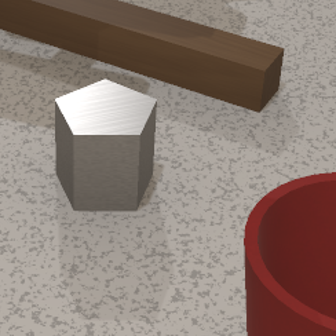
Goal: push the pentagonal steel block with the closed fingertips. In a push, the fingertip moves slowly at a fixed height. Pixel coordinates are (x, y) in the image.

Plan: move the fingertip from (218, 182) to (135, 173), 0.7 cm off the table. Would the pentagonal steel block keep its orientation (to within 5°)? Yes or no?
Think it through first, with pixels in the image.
In the image, it goes mostly left.
The center of mass is at (105, 147). Projected to the push's height, it's at (104, 169).
The push's line passes through the center of mass.
Pushing left, through the center of mass, slides it with almost no turn.
Answer: Yes
